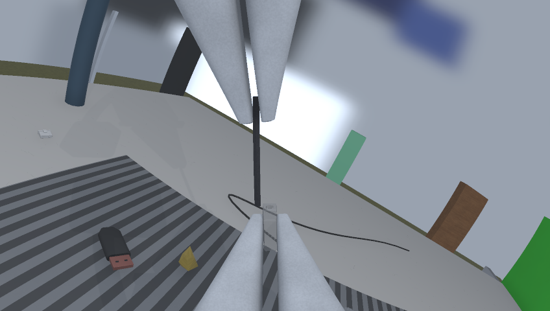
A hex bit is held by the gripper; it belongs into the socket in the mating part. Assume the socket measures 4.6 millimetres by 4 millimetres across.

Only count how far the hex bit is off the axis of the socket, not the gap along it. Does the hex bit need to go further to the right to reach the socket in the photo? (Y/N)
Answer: Y
